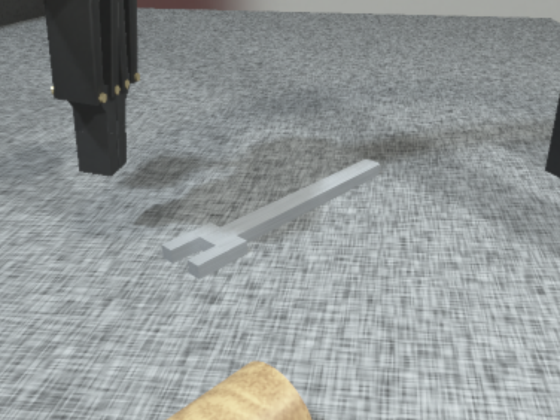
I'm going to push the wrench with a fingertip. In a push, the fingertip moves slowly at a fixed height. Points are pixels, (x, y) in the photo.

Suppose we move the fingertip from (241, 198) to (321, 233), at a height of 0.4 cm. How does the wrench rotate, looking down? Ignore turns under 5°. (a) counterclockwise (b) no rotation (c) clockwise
a
